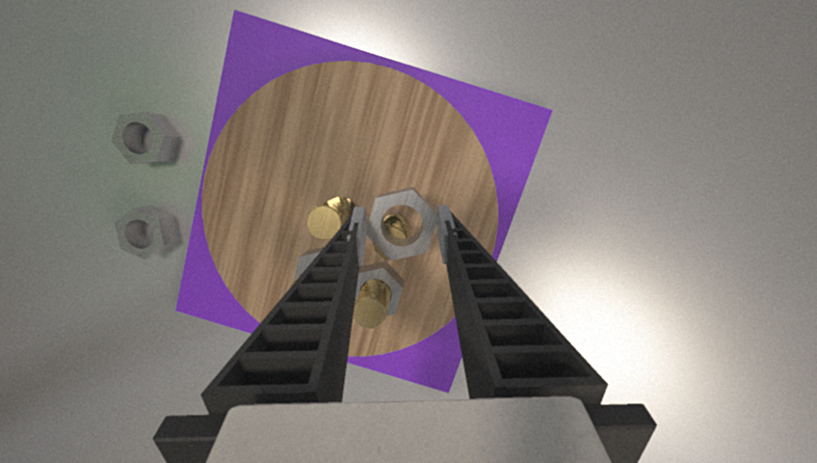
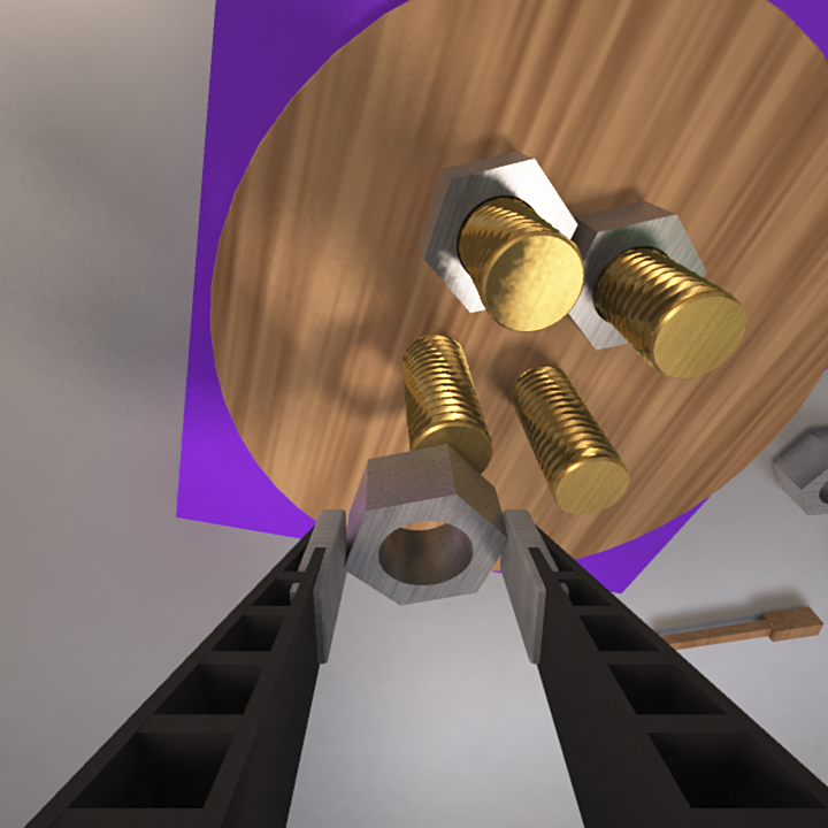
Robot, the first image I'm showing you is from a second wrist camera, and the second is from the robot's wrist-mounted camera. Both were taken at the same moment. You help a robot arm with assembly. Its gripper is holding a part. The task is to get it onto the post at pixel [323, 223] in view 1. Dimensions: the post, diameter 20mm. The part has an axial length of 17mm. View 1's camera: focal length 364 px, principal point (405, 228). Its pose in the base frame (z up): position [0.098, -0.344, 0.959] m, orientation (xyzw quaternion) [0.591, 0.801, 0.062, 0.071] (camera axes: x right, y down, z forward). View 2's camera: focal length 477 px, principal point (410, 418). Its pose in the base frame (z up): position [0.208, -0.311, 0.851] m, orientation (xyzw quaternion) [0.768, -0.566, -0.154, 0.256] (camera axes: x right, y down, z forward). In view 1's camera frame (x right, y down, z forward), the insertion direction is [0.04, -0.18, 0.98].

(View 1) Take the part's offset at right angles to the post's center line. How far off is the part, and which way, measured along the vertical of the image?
2 mm toward the top

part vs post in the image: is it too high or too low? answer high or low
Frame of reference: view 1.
high

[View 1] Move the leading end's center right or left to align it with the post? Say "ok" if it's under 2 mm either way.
left

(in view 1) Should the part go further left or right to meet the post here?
left
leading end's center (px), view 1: (403, 219)
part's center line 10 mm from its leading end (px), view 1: (402, 223)
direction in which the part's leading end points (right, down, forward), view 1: [0.03, -0.20, 0.98]
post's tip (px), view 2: (591, 488)
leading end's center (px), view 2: (420, 500)
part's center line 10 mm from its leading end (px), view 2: (423, 530)
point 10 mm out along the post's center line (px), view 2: (607, 518)
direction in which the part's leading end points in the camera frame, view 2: [-0.04, -0.55, 0.83]
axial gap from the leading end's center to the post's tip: 0 mm
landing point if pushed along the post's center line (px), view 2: (420, 499)
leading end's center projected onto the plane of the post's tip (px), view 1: (403, 219)
